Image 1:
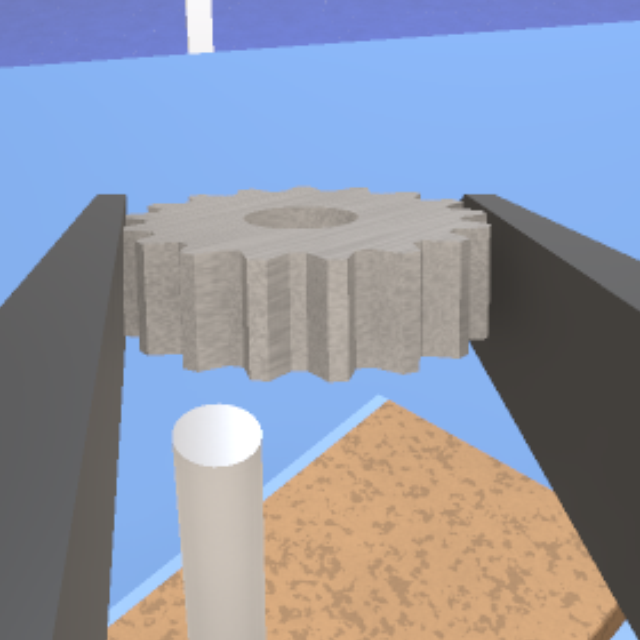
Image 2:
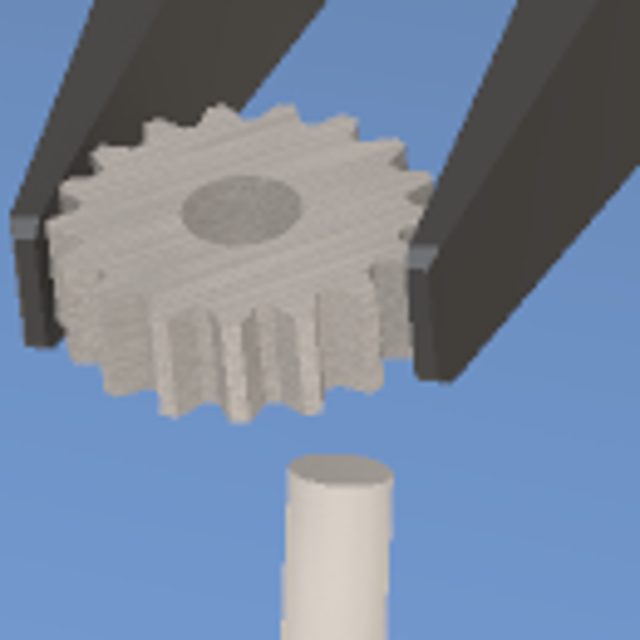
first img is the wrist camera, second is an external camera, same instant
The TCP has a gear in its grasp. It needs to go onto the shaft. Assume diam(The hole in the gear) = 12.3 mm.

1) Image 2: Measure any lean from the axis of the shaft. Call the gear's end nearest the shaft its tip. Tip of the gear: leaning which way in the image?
Right
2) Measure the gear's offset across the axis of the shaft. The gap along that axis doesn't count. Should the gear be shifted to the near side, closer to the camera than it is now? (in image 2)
Yes
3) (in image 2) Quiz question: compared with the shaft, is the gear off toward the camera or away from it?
Away from it
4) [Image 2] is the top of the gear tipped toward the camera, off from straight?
yes
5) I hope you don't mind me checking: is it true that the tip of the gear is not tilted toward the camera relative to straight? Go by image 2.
Yes
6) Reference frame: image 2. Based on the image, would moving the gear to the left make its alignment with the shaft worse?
Yes
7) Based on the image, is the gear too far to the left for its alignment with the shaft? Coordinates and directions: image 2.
Yes
